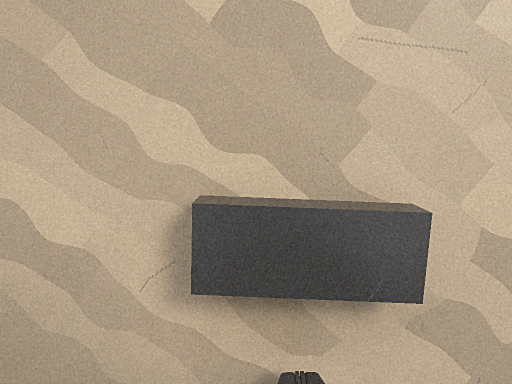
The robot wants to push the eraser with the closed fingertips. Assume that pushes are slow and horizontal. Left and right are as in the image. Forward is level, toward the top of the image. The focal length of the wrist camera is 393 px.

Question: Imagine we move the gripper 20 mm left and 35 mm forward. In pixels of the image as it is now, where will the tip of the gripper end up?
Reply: (225, 256)

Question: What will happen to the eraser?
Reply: It slides, and turns clockwise by about 20° (seen from above).
